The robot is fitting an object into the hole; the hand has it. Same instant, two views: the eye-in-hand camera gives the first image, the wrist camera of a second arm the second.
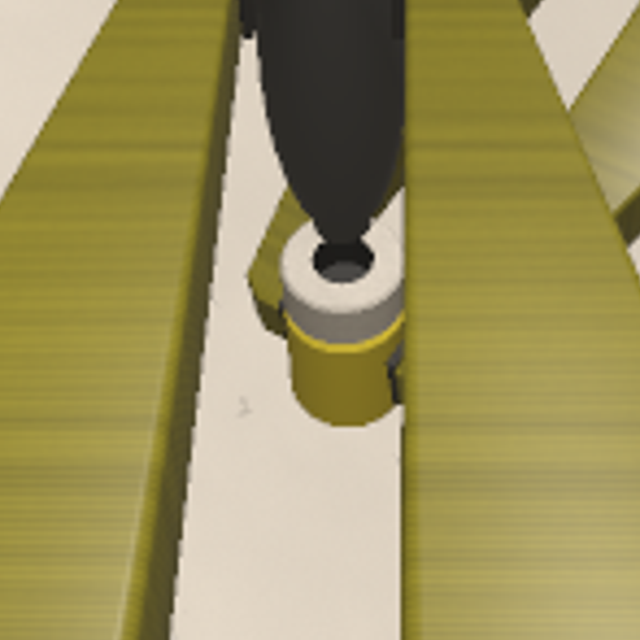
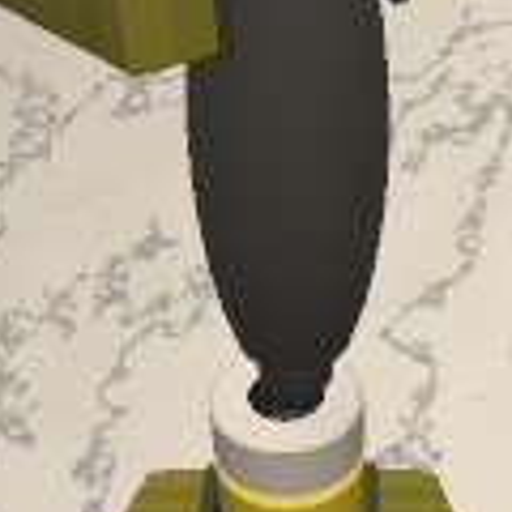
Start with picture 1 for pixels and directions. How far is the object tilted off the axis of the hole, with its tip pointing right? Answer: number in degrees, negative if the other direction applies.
0
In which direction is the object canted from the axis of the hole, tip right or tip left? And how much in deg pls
0 degrees
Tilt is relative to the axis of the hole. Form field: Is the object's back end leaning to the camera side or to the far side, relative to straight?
The back end leans 2° to the far side.
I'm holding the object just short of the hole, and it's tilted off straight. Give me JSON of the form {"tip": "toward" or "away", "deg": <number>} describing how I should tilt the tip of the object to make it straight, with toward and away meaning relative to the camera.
{"tip": "away", "deg": 2}
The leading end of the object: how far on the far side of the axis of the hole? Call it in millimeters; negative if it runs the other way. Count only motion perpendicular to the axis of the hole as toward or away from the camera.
+2.0
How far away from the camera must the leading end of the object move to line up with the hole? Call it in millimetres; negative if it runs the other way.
-2.0
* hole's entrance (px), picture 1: (343, 259)
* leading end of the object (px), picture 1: (342, 222)
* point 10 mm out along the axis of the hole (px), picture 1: (340, 200)
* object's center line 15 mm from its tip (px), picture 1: (337, 126)
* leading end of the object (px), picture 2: (295, 376)
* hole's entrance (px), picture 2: (286, 394)
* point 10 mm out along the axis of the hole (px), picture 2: (280, 310)
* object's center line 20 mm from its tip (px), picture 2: (290, 193)
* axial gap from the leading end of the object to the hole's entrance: 3.9 mm
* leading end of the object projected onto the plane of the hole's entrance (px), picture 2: (297, 407)
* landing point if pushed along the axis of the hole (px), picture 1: (343, 244)
